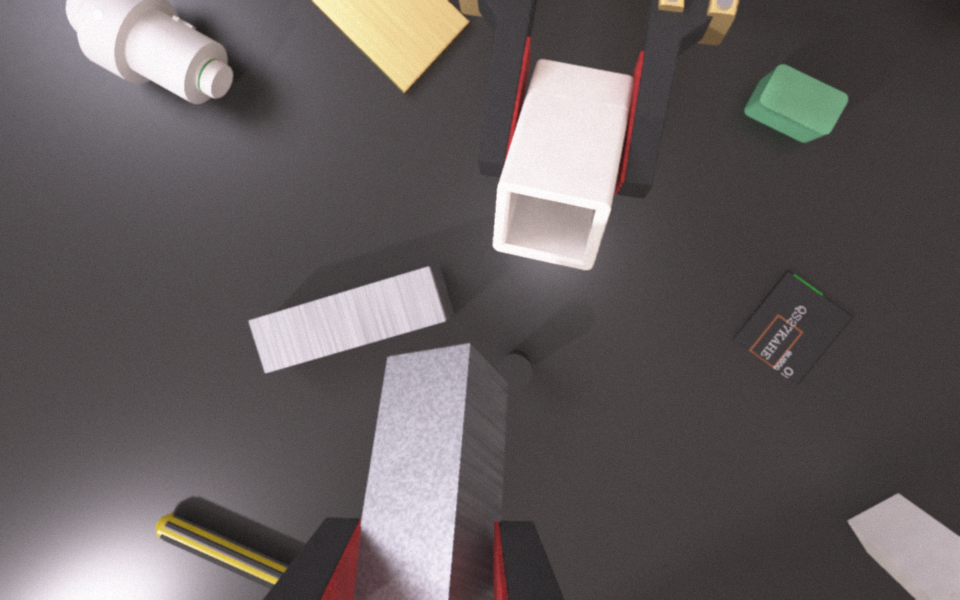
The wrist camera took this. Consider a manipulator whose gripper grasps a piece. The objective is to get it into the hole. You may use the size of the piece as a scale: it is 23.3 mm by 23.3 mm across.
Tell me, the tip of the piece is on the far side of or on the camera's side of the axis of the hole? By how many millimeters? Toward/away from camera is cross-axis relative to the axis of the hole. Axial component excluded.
Far side, 8 mm
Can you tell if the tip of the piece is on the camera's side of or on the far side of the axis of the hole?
Far side
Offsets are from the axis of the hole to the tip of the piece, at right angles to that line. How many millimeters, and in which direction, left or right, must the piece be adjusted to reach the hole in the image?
16 mm, right
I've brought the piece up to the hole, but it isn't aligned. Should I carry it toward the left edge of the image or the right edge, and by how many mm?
The right edge, 16 mm
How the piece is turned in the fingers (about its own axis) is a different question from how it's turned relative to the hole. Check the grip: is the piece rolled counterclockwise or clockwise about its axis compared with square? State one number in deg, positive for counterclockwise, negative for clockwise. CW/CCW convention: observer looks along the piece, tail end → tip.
26.3
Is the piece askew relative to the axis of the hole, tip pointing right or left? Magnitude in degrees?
Left, 10.1°
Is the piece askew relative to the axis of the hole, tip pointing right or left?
Left
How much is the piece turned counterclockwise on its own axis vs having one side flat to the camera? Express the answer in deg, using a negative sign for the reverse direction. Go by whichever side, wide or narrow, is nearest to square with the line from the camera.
29.8
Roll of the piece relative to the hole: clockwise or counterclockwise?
Counterclockwise
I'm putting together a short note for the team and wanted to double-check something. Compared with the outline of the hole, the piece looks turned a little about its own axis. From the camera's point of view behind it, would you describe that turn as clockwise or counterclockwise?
Counterclockwise
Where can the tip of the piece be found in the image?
[449, 368]
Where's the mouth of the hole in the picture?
[547, 229]
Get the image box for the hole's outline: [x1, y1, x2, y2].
[504, 193, 596, 263]
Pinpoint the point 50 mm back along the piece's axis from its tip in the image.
[428, 573]
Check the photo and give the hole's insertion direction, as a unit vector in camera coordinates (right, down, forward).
[0.24, -0.82, 0.52]
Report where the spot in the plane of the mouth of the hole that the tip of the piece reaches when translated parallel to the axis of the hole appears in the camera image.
[491, 231]
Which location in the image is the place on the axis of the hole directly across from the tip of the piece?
[512, 372]
